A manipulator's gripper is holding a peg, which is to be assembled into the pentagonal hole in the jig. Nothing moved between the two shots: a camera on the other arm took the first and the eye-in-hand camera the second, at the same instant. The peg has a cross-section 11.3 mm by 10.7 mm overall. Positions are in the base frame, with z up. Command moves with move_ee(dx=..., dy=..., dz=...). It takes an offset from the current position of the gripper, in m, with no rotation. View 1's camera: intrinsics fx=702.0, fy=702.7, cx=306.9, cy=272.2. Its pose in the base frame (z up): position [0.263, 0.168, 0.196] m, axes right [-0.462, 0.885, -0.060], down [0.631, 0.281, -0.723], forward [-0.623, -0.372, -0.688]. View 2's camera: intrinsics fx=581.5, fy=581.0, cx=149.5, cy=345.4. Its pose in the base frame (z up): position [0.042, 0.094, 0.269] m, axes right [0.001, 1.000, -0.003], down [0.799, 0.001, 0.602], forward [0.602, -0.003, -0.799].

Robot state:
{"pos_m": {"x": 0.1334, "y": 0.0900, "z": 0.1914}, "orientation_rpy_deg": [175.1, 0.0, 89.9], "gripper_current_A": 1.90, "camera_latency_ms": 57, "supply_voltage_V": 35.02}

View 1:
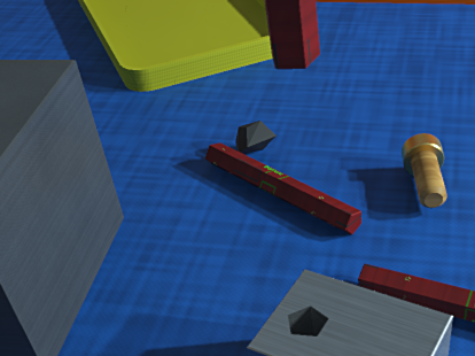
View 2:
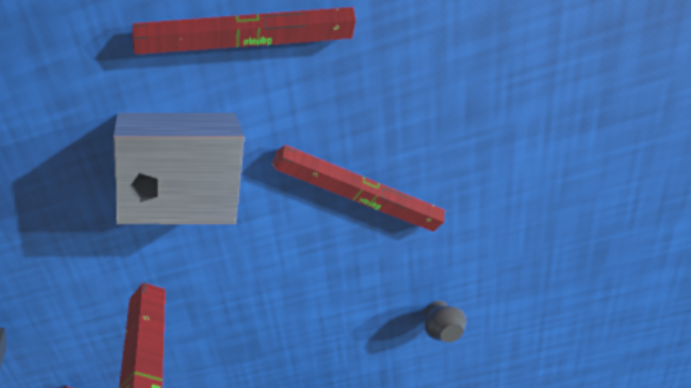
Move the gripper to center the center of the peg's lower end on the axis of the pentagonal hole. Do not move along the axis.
move_ee(dx=0.0009, dy=-0.0023, dz=0.0000)
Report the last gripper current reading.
1.90 A
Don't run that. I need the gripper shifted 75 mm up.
move_ee(dx=0.0000, dy=0.0000, dz=0.0750)
